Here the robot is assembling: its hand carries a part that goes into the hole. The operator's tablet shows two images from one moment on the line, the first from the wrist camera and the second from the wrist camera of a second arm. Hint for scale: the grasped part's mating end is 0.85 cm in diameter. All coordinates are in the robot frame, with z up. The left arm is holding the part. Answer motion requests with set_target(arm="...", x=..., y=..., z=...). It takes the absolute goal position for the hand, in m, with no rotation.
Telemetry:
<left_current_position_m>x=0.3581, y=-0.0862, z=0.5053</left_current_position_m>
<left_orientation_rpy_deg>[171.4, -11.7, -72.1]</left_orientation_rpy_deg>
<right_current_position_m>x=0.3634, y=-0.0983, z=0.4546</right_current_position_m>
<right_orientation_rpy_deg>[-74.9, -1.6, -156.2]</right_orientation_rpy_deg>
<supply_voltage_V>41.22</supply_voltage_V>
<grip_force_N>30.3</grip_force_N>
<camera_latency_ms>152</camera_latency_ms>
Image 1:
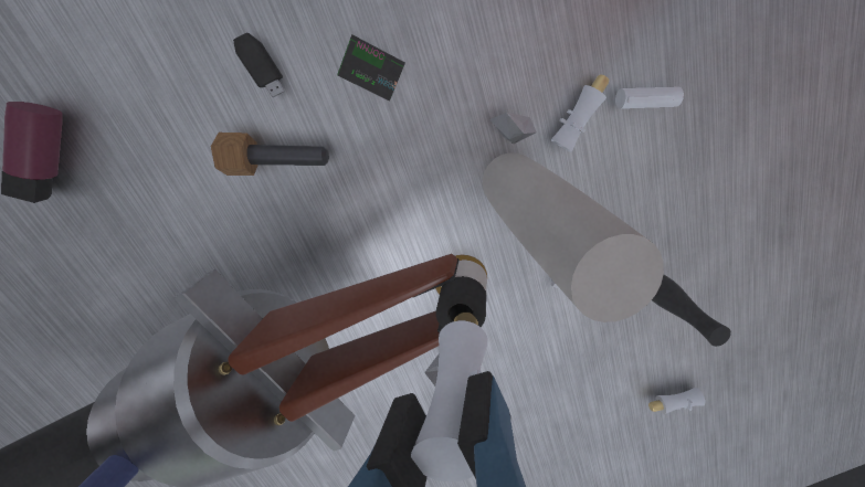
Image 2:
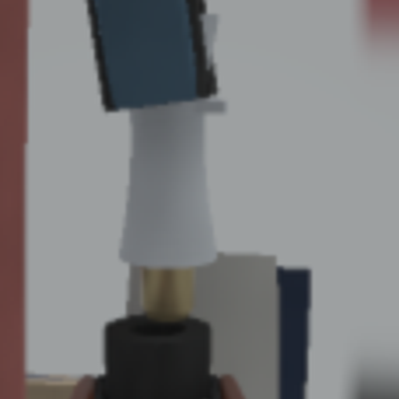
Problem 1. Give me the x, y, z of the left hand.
x=0.3581, y=-0.0862, z=0.5053
